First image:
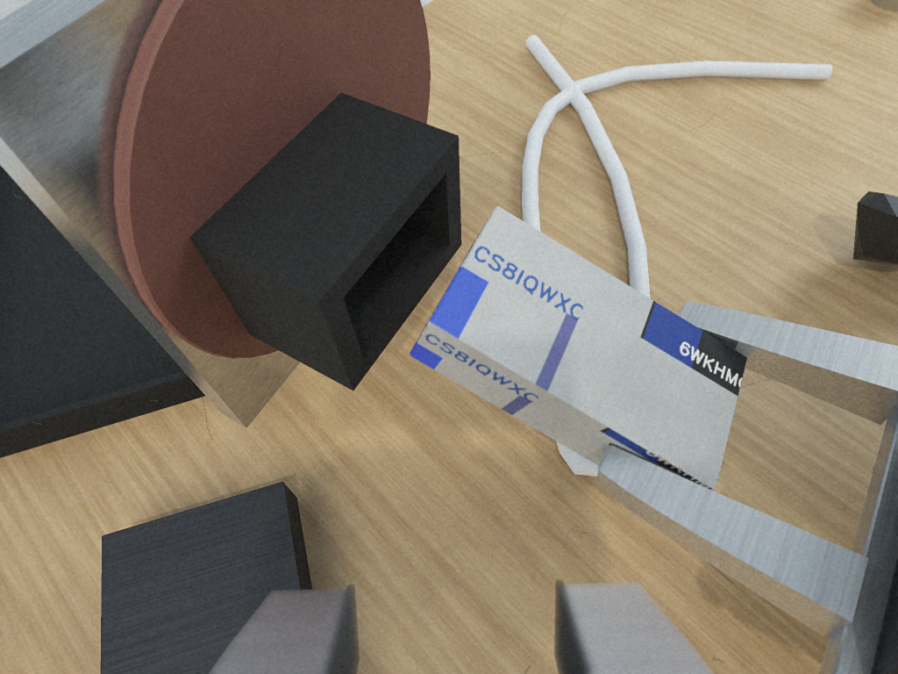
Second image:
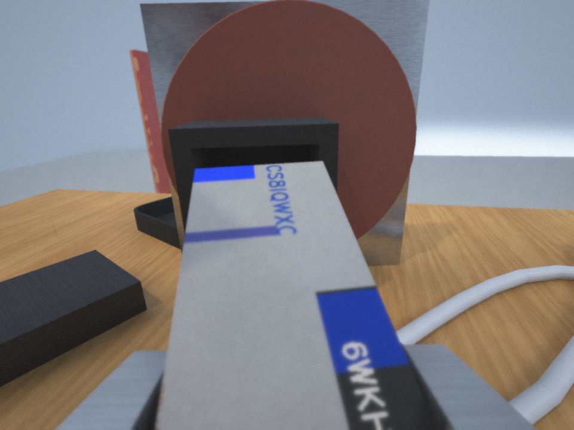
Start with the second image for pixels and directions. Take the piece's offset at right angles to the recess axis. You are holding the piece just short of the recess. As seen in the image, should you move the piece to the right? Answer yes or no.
No
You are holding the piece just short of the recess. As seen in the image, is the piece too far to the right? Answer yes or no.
Yes
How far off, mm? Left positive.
-1.6 mm
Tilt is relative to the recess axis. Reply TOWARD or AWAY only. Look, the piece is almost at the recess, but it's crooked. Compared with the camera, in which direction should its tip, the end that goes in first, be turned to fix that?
AWAY
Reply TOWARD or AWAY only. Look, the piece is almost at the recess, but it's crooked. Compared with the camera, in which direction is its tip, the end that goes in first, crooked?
TOWARD
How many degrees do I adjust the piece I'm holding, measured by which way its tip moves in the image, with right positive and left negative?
9°
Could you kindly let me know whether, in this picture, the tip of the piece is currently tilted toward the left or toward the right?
The tip is tilted toward the left.
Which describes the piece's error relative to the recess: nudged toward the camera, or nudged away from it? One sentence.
It's nudged toward the camera.
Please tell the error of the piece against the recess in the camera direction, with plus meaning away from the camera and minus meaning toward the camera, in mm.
-1.4 mm
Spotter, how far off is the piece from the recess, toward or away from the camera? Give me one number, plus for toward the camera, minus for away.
+1.4 mm
